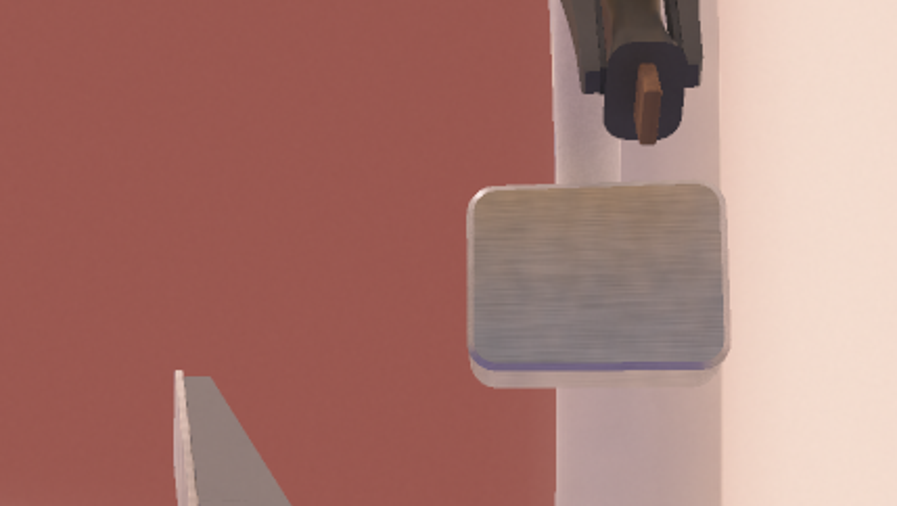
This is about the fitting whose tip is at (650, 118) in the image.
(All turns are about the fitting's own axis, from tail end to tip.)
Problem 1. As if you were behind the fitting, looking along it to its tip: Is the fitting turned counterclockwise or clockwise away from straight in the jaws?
counterclockwise
